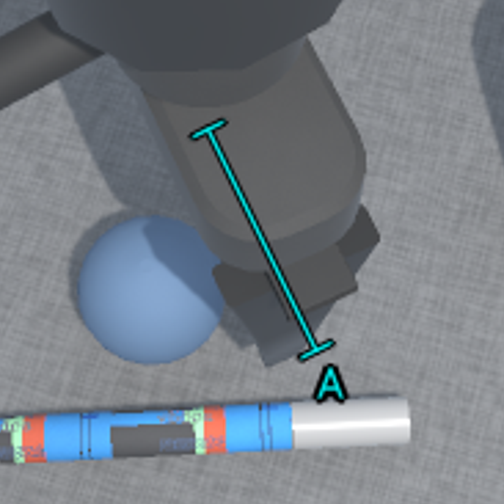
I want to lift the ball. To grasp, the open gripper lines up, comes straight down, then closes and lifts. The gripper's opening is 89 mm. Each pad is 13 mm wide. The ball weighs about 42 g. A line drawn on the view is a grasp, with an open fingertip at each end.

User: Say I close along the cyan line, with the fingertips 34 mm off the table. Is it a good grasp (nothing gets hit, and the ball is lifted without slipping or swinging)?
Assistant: No
